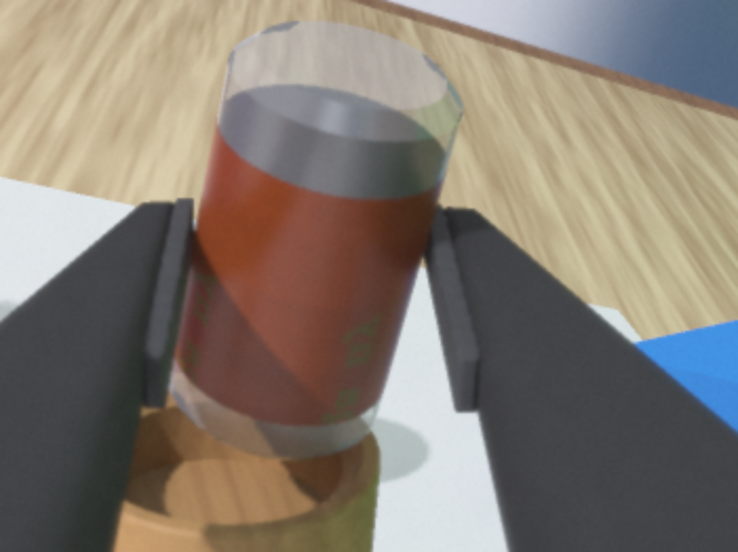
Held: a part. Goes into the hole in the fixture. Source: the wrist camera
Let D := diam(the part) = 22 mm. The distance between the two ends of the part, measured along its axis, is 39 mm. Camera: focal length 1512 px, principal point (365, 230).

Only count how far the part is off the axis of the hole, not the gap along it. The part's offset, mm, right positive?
4 mm
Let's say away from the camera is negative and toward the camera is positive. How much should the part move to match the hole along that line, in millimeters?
+4 mm
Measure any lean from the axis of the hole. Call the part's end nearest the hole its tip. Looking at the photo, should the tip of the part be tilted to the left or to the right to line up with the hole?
To the right.
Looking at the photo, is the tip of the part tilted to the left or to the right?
To the left.
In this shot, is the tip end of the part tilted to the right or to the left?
It's tilted to the left.
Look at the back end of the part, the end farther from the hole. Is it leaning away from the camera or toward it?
Toward it
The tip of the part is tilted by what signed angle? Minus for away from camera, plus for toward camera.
-7°
